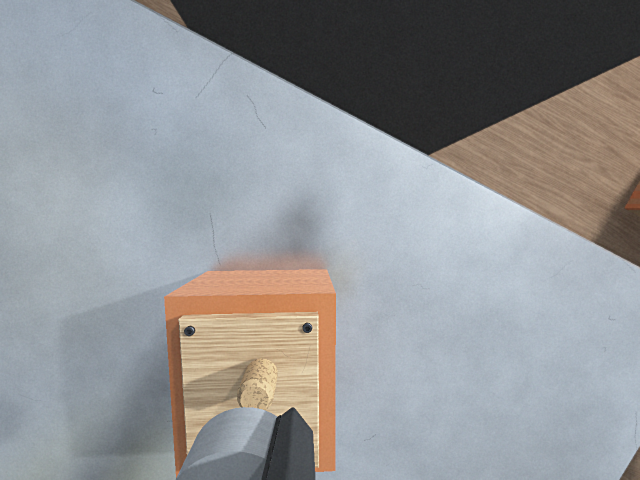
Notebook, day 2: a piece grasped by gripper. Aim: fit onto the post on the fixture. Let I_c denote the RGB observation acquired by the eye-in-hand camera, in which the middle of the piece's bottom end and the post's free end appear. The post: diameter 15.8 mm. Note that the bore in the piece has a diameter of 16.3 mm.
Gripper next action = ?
Shift the piece 2 mm to the left and 3 mm further from the camera. Then slide it straight on.
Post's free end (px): (254, 399)
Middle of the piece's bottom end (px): (245, 455)
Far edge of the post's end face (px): (251, 412)
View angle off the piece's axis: 45°
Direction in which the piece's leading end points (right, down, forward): [-0.05, -0.10, 0.99]
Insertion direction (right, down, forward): [-0.05, -0.10, 0.99]
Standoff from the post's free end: 29 mm
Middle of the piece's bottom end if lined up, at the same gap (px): (236, 463)
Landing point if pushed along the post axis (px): (261, 393)
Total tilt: 0°
